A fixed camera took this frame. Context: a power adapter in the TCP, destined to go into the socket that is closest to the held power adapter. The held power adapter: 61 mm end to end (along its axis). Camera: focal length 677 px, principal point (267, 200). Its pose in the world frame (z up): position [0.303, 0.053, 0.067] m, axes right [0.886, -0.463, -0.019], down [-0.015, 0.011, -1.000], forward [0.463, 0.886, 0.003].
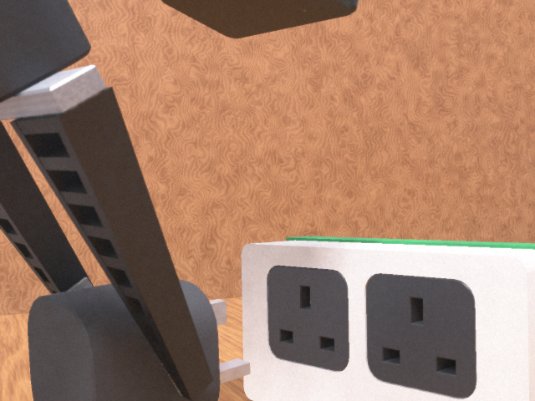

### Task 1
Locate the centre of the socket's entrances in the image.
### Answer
(305, 316)
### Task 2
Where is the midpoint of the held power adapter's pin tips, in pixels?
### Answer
(224, 331)
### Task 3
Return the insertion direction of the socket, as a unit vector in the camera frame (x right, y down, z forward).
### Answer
[0.72, -0.01, 0.69]
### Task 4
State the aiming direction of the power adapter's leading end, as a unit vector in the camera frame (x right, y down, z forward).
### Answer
[0.76, -0.08, 0.65]
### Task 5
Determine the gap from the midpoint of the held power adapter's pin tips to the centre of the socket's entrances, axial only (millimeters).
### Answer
44.2 mm
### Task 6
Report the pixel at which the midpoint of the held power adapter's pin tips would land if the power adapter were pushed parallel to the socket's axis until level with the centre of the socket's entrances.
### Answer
(310, 315)
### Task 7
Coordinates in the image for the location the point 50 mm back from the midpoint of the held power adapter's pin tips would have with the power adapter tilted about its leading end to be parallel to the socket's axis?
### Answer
(95, 356)
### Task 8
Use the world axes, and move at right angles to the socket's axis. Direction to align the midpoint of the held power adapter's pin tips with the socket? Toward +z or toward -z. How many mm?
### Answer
-z, 0.7 mm
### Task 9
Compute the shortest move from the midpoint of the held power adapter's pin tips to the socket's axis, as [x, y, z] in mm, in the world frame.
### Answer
[-0.8, 2.7, -0.7]
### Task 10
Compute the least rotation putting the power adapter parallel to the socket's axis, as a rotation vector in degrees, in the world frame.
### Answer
[-1, 4, 3]
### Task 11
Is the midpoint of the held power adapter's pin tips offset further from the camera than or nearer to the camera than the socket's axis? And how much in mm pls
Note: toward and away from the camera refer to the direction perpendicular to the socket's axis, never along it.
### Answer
nearer, 2.9 mm
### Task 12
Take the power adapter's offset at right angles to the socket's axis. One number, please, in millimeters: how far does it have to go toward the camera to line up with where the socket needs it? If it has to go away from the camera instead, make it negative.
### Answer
-2.9 mm
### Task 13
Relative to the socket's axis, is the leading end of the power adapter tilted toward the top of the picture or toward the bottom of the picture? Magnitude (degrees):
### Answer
up, 3°
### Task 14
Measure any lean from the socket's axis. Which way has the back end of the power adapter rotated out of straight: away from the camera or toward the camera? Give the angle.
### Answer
Away from the camera, 4°
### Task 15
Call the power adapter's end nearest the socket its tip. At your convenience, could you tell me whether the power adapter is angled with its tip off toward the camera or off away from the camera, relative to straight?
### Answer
Toward
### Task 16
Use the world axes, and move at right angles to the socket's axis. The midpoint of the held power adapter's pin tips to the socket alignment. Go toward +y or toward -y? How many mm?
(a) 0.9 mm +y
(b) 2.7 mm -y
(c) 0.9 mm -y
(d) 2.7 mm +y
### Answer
d
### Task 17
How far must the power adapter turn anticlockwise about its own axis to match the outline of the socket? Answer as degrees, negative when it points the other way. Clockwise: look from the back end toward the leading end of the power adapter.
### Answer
4
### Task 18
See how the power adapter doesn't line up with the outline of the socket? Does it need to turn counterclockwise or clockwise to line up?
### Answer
counterclockwise
